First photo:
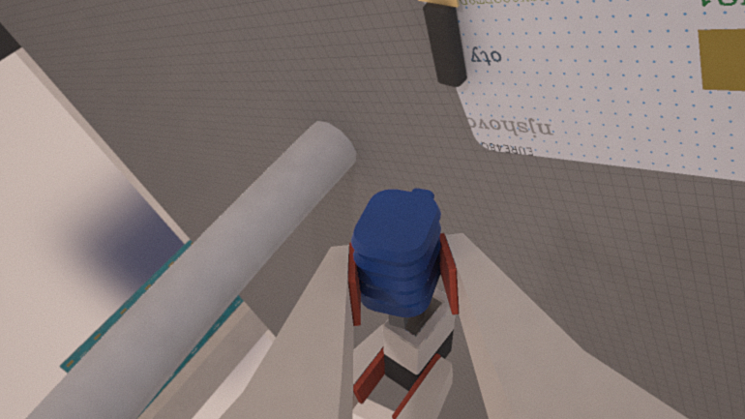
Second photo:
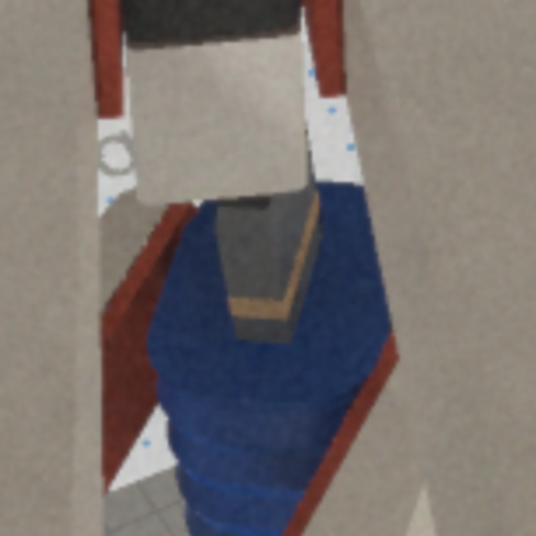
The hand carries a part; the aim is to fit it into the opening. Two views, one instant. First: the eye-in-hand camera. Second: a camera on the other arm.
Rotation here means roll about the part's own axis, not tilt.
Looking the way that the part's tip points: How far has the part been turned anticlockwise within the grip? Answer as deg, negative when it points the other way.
-23
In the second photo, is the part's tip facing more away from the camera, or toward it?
Toward
